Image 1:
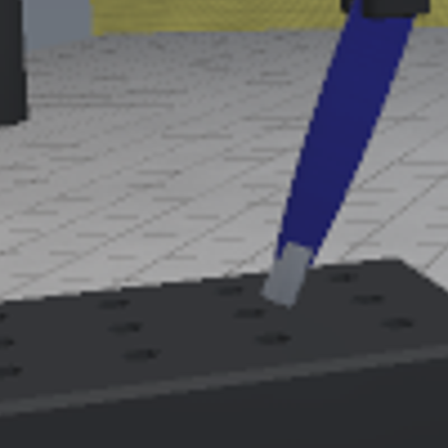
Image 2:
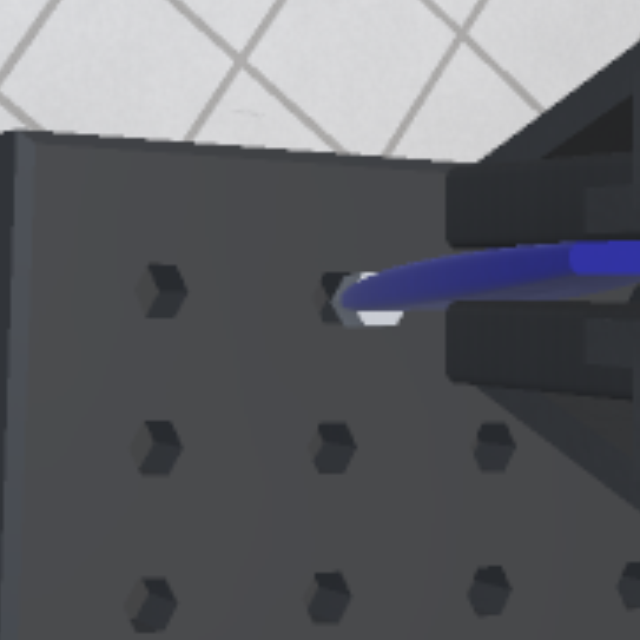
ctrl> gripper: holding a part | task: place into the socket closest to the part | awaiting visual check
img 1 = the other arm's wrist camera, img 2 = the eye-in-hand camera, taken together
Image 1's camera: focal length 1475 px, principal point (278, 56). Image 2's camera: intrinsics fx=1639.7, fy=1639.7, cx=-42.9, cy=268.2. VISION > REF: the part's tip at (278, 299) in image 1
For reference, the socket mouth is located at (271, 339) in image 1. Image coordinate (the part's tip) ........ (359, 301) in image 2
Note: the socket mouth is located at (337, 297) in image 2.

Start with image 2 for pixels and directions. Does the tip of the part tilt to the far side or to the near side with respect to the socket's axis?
Far side
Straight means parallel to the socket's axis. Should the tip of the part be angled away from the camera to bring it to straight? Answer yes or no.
no
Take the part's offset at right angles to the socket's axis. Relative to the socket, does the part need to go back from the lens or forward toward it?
Back from the lens, 1.4 mm.
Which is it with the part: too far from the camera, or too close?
Too close to the camera, 1.4 mm.
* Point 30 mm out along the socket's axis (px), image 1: (261, 144)
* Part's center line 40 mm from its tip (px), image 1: (368, 53)
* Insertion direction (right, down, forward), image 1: [0.05, 0.99, 0.10]
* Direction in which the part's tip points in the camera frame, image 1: [-0.34, 0.94, 0.04]
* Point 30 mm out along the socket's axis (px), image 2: (542, 303)
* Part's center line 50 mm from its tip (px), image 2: (517, 275)
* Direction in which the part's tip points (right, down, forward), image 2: [0.03, 0.06, 1.00]
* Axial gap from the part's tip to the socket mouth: 5.8 mm
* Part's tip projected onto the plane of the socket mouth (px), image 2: (324, 300)
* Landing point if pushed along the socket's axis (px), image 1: (280, 337)
